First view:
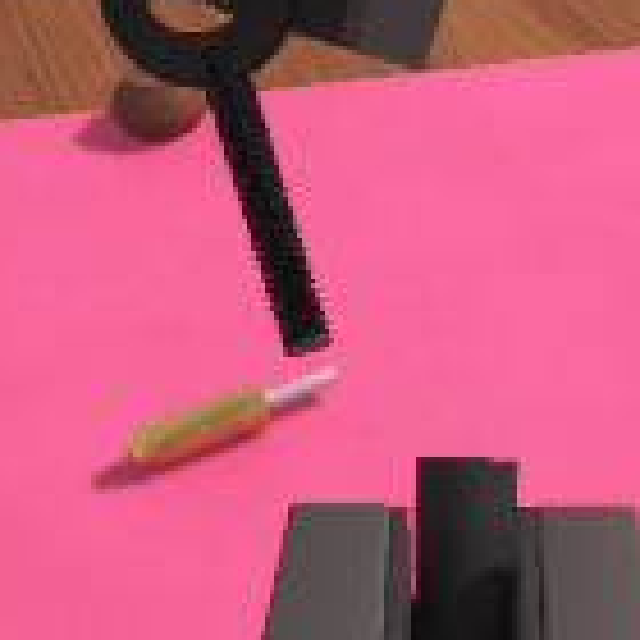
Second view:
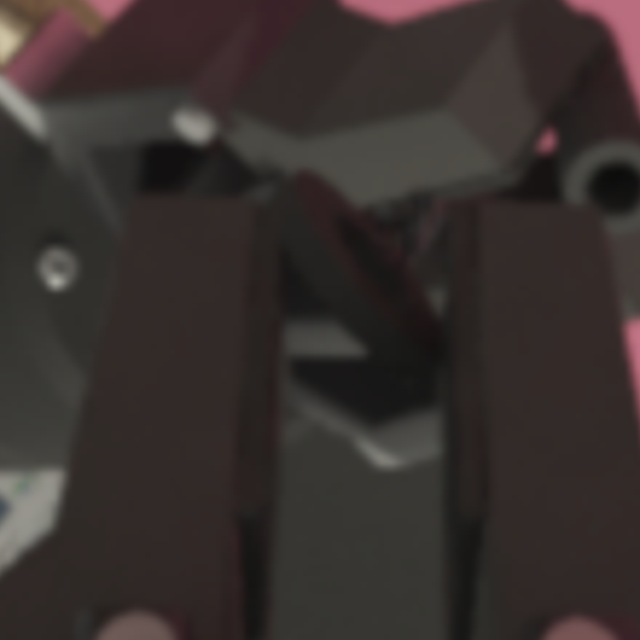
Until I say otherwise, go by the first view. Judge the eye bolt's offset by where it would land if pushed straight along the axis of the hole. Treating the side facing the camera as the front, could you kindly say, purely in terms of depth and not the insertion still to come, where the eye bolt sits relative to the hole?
In front of it
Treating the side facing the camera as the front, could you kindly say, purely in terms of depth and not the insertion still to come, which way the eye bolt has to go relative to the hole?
Toward the back
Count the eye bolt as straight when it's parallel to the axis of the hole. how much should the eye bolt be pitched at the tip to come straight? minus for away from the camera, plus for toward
-6°
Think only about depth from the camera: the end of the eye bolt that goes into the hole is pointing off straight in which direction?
Toward the camera
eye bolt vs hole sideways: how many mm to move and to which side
16 mm, right
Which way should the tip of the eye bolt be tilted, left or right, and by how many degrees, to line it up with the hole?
Left, 18 degrees
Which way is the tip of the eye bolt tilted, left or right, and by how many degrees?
Right, 18 degrees
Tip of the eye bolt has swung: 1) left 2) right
2
